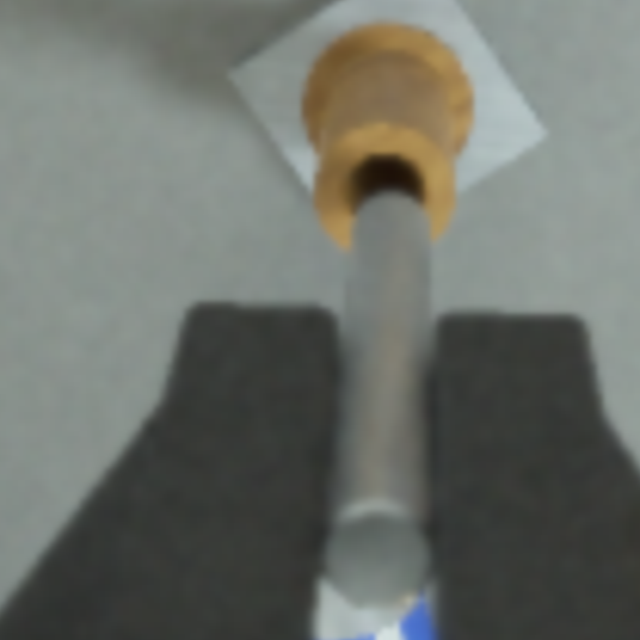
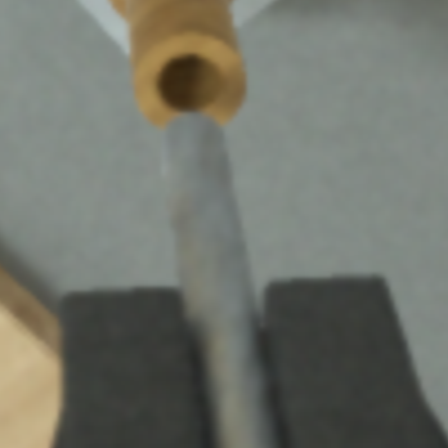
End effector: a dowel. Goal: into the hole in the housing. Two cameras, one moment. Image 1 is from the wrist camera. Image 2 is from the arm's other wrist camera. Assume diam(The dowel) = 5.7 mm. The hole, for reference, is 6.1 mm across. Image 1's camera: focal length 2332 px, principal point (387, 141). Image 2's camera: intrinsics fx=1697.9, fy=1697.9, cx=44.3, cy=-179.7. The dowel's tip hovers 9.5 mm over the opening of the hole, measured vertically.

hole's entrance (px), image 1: (384, 193)
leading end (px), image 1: (391, 230)
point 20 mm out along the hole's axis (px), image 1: (380, 280)
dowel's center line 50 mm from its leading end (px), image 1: (378, 527)
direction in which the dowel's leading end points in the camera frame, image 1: [0.01, -0.26, 0.97]
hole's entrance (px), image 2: (190, 85)
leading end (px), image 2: (192, 138)
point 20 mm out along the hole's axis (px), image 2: (209, 201)
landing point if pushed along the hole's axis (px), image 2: (183, 87)
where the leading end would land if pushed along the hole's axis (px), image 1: (392, 191)
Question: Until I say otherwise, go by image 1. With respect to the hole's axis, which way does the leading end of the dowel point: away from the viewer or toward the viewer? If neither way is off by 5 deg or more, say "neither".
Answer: neither
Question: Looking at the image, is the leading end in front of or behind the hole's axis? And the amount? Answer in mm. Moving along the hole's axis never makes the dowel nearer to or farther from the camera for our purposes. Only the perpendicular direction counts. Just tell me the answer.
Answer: in front, 0.1 mm
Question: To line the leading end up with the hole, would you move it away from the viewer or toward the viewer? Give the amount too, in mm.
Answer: away, 0.1 mm
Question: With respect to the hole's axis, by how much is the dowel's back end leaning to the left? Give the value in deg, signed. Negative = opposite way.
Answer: 0
